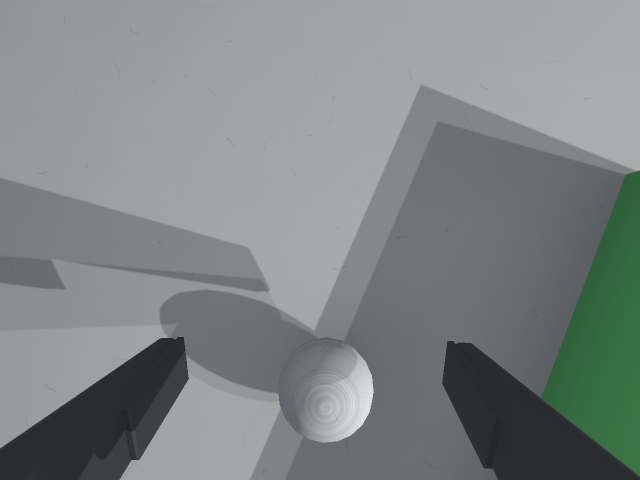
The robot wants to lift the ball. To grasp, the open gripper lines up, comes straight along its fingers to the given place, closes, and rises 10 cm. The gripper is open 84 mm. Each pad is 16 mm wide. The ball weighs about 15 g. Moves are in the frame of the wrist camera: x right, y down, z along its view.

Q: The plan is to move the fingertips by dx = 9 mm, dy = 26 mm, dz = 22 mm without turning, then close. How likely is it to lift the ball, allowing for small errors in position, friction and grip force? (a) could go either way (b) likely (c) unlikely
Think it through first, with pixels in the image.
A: Open fingertips: (232, 402) and (445, 406)
Their height above the table: 15 mm
Way in: clear.
The fingers overlap it by 19 mm from their tips.
Width at the pads: 36 mm
Once gripped, the pads press on it about 10° from head-on.
Weight: about 15 g
Center of mass: (325, 387)
The pads can hold that.
Answer: b
